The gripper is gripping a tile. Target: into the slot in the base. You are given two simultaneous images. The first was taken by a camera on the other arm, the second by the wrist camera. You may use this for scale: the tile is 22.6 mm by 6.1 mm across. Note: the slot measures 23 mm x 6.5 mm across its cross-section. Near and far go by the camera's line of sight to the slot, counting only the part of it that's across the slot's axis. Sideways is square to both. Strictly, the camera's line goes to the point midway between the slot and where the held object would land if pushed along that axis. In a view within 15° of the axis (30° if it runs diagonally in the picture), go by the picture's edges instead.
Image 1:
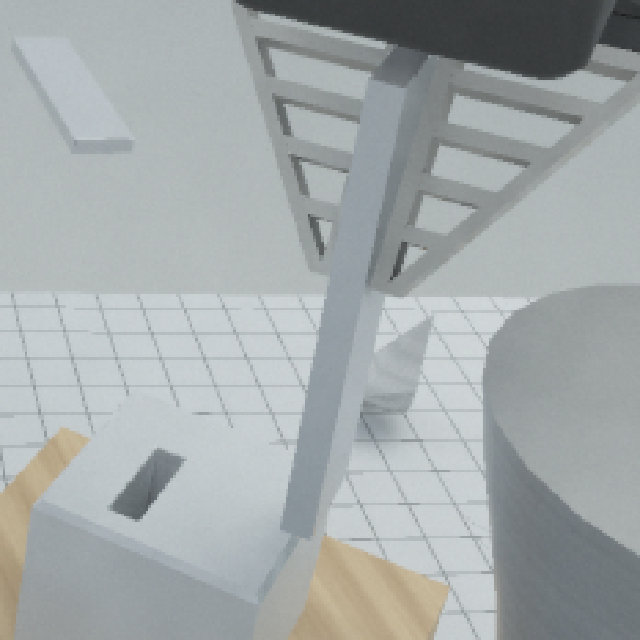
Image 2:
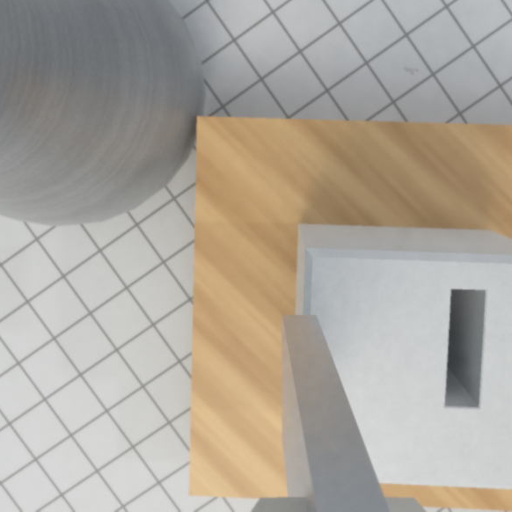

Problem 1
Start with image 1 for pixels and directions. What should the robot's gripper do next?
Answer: Tilt the tile's back end 2° to the right, pivoting on its tip. Move the tile 32 mm to the left and 4 mm away from the viewer. Then slide it straight in.

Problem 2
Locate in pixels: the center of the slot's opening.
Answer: [148, 482]

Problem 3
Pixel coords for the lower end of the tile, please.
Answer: [313, 502]

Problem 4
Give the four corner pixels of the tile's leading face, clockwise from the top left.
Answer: [316, 466], [346, 476], [311, 542], [279, 530]

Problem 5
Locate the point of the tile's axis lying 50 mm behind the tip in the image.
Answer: [360, 277]

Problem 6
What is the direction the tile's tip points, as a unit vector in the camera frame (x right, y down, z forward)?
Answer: [-0.09, 0.87, 0.49]

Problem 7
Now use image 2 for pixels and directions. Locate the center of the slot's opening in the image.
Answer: [465, 348]

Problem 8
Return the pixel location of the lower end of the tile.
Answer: [298, 375]

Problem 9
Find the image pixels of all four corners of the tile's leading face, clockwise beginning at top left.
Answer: [282, 314], [316, 314], [315, 436], [281, 436]

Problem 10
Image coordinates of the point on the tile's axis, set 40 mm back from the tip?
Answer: [323, 495]

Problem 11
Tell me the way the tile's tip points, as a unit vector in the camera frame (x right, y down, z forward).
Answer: [0.00, -0.08, 1.00]

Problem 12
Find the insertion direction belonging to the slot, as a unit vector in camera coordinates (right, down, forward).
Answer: [0.04, -0.08, 1.00]

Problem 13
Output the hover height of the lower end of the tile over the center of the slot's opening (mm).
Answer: 8 mm

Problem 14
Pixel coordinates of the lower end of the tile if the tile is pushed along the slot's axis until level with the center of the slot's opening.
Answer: [297, 361]

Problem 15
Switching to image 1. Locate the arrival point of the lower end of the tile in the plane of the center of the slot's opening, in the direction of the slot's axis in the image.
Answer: [305, 534]
